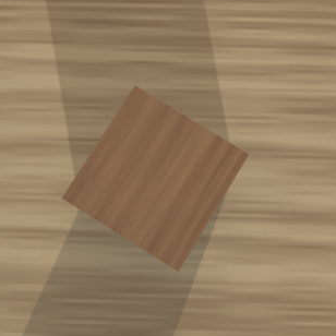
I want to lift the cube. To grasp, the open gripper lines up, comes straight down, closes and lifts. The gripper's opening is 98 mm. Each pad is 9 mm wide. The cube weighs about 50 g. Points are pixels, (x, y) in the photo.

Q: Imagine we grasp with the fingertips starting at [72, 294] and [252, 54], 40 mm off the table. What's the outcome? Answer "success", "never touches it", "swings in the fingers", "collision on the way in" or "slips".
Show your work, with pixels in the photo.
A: Way in: clear.
The fingers overlap it by 3 mm from their tips.
Width at the pads: 44 mm
Once gripped, the pads press on it head-on.
Weight: about 50 g
Center of mass: [156, 183], 1 mm horizontally from the middle of where it's gripped
The pads can hold that.
Answer: success
